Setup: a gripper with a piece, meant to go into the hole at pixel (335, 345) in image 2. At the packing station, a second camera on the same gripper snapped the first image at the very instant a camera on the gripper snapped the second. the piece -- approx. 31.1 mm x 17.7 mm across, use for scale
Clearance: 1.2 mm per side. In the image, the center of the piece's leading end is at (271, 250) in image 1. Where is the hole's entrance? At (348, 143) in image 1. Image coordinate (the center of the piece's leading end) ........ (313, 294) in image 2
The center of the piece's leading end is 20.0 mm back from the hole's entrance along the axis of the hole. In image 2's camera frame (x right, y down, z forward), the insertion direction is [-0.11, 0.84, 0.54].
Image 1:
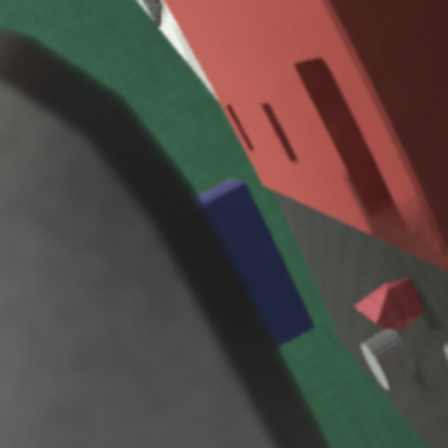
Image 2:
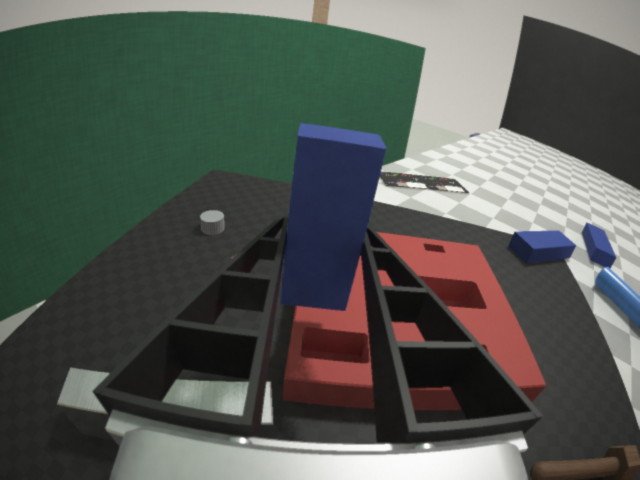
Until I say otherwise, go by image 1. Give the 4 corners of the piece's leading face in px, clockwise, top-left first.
(229, 178), (245, 182), (316, 328), (293, 309)
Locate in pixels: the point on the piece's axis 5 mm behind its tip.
(249, 262)
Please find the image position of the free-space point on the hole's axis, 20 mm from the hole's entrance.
(253, 197)
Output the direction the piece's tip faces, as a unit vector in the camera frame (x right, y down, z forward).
[0.89, -0.46, -0.03]
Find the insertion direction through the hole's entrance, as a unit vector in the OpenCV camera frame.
[0.87, -0.49, -0.05]
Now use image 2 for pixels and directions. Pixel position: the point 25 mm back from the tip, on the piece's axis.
(320, 253)
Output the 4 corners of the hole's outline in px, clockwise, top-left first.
(303, 326), (367, 333), (369, 364), (299, 356)
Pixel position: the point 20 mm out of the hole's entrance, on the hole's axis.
(341, 317)
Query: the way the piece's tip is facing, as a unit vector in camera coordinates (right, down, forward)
[-0.14, 0.82, 0.55]
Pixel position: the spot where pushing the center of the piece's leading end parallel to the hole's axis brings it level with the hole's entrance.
(309, 322)
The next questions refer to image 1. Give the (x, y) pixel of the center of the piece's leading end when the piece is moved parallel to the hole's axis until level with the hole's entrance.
(357, 201)
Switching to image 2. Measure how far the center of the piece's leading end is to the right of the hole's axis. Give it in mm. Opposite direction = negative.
-14.8
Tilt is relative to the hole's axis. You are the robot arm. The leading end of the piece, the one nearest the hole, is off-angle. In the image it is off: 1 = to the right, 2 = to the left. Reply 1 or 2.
2
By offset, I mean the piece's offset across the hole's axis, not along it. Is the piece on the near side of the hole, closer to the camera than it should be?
No
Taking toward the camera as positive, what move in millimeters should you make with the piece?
12.1 mm
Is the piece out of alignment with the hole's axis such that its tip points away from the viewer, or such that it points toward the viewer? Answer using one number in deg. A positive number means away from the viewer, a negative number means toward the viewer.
+1
